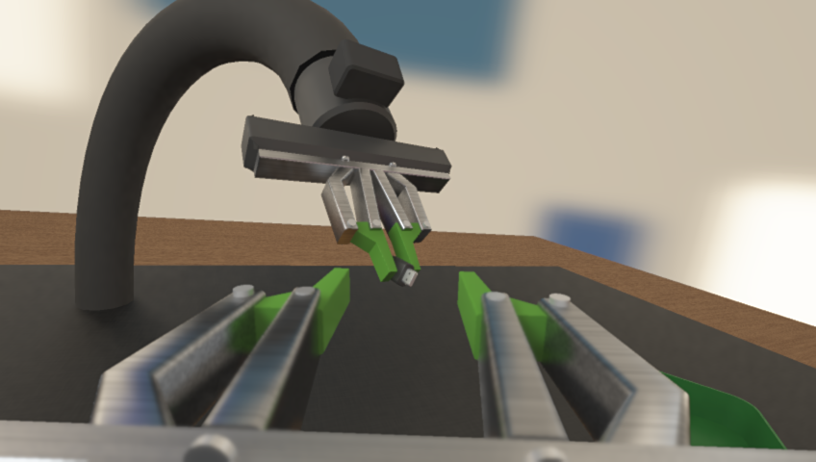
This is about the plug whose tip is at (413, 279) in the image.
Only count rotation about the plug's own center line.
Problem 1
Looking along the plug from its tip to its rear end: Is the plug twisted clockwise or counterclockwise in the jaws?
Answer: Clockwise
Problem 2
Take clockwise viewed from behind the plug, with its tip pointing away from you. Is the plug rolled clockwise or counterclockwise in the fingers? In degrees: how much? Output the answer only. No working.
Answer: 24° counterclockwise
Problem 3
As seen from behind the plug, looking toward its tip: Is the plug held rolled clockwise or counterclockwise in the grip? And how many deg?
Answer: 24° counterclockwise
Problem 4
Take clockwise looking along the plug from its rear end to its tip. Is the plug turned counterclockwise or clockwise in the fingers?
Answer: Counterclockwise
